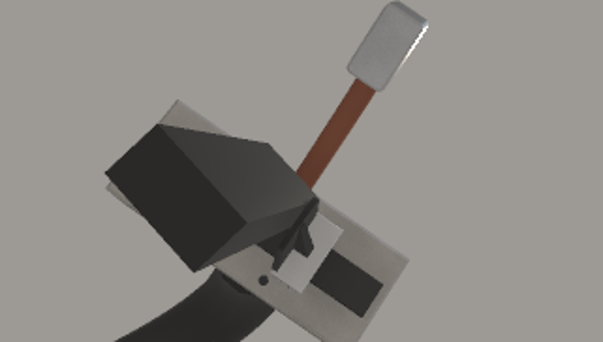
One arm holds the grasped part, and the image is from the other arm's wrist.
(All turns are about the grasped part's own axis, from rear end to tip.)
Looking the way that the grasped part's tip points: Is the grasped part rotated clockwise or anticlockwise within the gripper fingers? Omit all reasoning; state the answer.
anticlockwise
